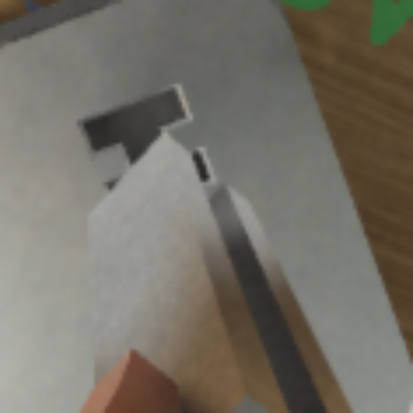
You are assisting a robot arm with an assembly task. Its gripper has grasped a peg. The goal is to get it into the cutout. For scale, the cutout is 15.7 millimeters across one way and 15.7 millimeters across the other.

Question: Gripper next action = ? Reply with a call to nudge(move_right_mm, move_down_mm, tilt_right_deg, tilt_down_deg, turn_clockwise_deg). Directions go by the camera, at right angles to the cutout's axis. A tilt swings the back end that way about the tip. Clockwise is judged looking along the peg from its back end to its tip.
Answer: nudge(-2.1, -3.0, -2, -6, 28)

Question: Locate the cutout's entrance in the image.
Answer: [147, 152]

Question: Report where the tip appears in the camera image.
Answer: [168, 207]

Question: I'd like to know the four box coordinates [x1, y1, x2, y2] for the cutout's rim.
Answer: [84, 92, 208, 211]

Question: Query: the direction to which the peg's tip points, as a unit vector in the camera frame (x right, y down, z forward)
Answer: [-0.17, -0.16, 0.97]

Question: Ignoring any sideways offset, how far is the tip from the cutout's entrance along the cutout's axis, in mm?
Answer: Hard to tell when looking along the axis: probably 18 to 36 mm. A look from the side would settle it.

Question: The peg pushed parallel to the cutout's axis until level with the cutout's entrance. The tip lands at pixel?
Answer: [161, 171]

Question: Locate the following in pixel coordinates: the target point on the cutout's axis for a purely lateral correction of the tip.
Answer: [152, 186]

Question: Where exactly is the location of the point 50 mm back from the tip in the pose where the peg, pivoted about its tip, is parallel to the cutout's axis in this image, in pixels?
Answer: [194, 331]
